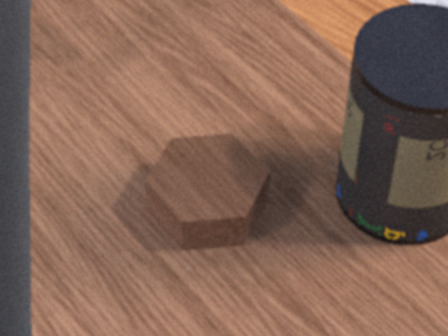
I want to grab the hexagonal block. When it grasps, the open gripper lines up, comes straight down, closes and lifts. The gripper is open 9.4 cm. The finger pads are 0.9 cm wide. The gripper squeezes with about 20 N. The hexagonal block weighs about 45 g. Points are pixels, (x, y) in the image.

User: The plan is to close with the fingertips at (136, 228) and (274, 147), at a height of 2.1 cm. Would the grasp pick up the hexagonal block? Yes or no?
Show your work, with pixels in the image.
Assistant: Way in: clear.
The fingers overlap it by 0.5 cm from their tips.
Width at the pads: 5.8 cm
Once gripped, the pads press on it head-on.
Weight: about 45 g
Center of mass: (207, 191), 0.2 cm horizontally from the middle of where it's gripped
The pads can hold that.
Answer: Yes
